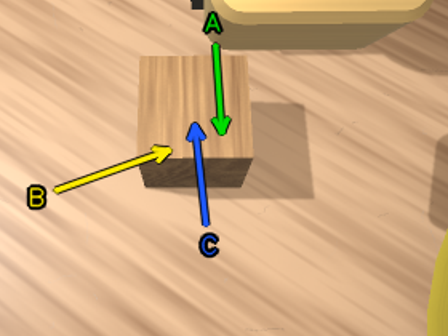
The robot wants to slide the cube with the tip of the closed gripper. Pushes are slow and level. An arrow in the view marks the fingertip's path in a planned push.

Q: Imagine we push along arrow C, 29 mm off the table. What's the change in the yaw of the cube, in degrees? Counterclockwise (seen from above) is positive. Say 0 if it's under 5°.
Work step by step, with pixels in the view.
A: The push goes from (205, 224) to (194, 125).
In the view, it goes mostly up.
The center of mass is at (193, 125). Projected to the push's height, it's at (193, 115).
The push's line passes through the center of mass.
Pushing up, through the center of mass, slides it with almost no turn.
Answer: 0
